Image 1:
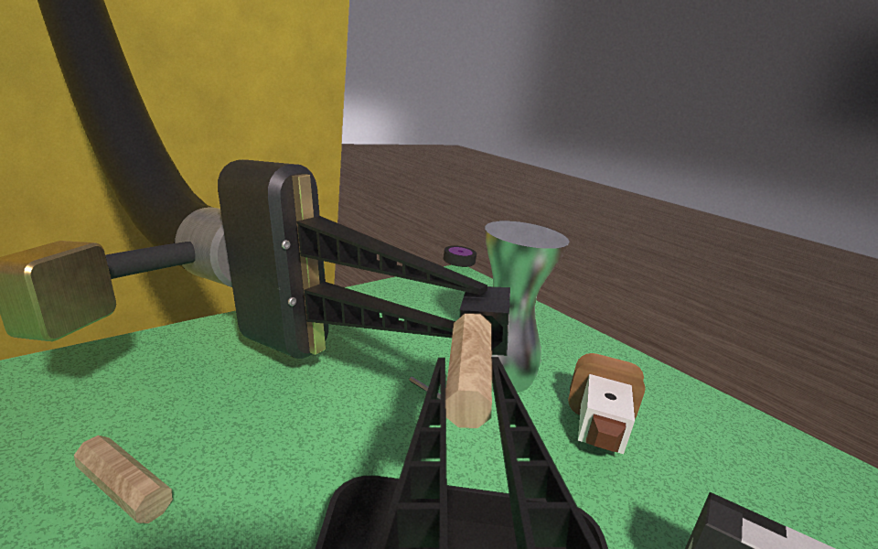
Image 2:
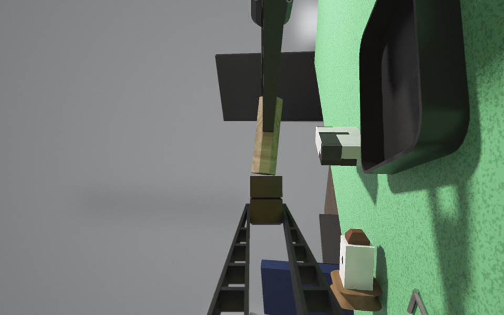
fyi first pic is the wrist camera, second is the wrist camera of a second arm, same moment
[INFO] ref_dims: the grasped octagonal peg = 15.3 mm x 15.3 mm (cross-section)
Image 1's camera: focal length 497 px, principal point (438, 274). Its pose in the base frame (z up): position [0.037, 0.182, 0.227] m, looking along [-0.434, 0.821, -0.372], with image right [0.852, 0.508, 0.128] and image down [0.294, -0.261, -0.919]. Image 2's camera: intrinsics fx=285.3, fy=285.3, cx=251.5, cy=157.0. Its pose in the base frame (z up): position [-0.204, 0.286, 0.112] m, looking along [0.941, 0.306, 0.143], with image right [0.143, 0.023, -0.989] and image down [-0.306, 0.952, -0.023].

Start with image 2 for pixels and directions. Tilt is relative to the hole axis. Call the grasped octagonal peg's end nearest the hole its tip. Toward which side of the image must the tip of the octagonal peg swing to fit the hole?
Right

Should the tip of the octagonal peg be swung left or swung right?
It should be swung right.

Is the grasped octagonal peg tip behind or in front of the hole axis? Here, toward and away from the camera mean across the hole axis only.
in front

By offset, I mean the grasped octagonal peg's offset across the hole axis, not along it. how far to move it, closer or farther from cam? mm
farther, 5 mm

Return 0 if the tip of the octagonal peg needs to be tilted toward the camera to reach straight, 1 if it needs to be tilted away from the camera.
1

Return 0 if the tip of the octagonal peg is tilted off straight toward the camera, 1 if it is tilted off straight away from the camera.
0

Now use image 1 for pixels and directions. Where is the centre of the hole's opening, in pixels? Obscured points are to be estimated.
(483, 333)

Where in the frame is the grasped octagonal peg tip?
(472, 330)

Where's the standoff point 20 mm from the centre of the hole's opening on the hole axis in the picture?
(479, 355)

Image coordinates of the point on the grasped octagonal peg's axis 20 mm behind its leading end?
(470, 357)

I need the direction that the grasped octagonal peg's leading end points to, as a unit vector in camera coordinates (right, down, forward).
[0.09, -0.42, 0.90]

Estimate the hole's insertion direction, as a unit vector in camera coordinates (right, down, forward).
[0.16, -0.32, 0.93]

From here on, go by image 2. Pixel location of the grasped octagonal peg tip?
(263, 173)

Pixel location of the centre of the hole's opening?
(265, 175)

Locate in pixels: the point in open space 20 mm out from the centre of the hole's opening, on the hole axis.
(265, 145)

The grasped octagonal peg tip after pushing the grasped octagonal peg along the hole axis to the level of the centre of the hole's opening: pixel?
(263, 175)

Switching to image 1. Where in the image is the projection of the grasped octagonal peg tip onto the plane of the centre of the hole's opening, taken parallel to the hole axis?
(472, 328)

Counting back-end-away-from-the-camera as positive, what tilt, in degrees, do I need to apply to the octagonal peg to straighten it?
-5.5 degrees

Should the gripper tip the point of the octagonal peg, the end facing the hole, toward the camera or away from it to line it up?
Away from it

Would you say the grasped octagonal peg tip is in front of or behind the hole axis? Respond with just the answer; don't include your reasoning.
in front
